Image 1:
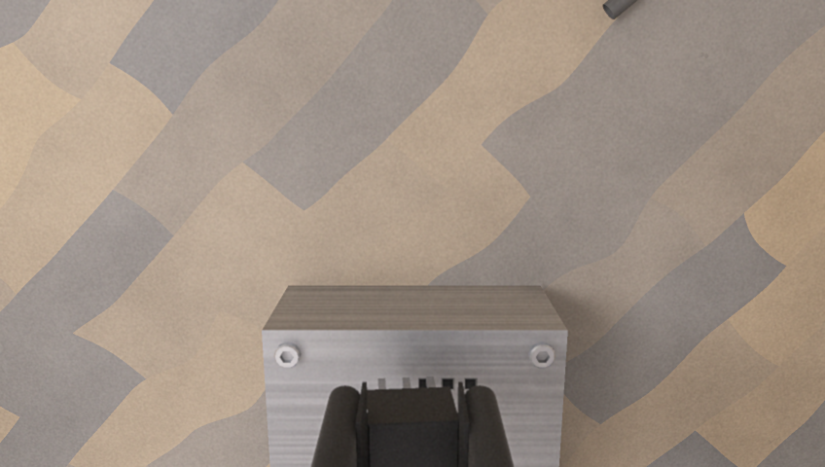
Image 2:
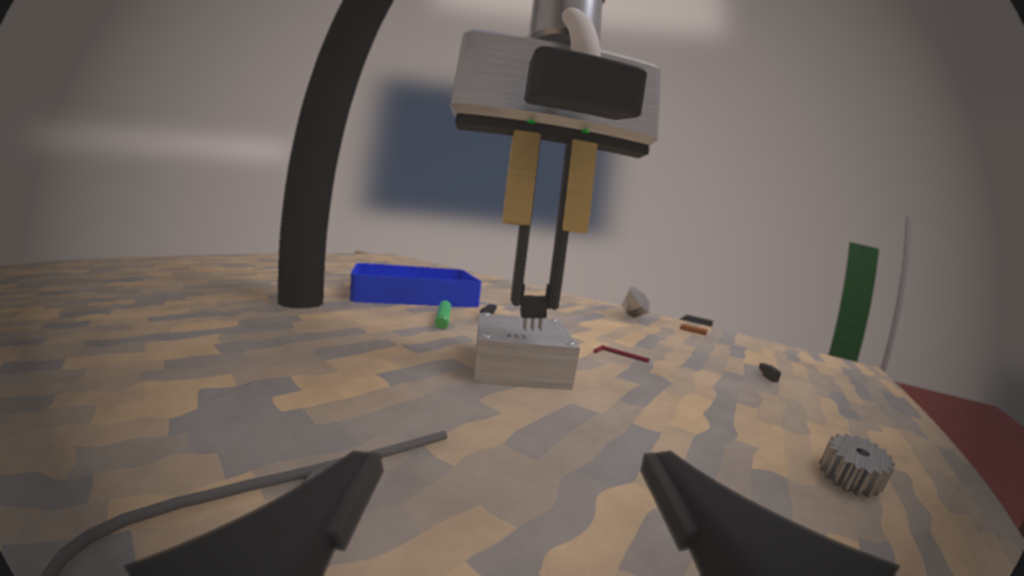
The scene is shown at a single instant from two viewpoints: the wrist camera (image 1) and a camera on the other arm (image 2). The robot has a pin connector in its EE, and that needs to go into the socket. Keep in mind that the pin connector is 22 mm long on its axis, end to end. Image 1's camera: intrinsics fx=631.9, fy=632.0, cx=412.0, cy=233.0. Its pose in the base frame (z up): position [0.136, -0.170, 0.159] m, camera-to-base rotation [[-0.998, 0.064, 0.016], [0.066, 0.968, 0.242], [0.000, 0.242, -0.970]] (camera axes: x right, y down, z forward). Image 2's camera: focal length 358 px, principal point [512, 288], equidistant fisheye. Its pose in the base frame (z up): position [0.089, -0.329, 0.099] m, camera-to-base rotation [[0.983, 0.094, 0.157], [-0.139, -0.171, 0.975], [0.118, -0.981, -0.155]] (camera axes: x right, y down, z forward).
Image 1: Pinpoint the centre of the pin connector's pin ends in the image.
[405, 391]
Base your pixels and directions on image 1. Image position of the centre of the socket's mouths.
[447, 394]
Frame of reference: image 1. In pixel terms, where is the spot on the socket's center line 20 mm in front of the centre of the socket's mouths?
[453, 445]
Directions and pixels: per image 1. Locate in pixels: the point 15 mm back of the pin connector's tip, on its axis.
[411, 429]
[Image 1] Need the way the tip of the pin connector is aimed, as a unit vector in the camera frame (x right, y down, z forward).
[-0.08, -0.24, 0.97]
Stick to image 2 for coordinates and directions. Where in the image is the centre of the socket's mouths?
[516, 335]
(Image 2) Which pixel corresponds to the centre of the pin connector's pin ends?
[532, 329]
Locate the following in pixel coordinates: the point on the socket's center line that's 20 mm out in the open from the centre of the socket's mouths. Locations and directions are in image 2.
[520, 307]
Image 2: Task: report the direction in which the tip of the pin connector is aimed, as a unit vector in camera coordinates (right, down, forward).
[-0.04, 0.99, 0.17]
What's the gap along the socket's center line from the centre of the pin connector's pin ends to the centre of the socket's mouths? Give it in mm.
6.8 mm
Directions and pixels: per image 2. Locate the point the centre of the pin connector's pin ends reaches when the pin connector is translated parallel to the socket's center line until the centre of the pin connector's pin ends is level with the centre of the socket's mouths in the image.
[530, 339]
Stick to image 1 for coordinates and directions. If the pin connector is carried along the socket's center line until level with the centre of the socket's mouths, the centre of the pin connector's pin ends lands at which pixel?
[406, 377]
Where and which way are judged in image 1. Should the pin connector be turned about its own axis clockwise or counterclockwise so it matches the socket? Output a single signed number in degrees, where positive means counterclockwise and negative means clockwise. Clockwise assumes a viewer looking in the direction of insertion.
0
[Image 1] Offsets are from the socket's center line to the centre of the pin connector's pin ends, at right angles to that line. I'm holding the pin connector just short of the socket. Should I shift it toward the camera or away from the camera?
I should shift it away from the camera.
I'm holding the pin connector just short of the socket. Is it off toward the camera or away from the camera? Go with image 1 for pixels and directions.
It's off toward the camera.
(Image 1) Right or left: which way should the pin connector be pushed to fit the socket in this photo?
It should be pushed to the right.
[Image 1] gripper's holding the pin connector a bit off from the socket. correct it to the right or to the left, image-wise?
to the right
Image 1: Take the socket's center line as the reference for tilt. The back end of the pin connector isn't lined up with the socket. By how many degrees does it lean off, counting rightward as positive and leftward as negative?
+4°
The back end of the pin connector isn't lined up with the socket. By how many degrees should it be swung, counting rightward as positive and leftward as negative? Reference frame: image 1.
-4°
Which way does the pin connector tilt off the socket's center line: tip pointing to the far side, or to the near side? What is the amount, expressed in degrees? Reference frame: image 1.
0°
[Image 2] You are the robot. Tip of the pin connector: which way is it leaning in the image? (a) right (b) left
a
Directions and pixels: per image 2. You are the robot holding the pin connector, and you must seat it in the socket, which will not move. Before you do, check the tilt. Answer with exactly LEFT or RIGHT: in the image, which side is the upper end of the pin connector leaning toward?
LEFT
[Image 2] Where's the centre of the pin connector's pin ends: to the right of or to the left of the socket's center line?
right
